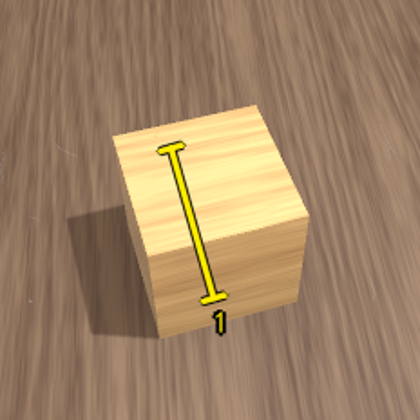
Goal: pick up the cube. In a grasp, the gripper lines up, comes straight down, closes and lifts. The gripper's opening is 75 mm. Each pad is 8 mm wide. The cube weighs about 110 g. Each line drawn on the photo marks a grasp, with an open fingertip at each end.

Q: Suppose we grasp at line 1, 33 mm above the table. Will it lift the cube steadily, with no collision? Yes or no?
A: Yes
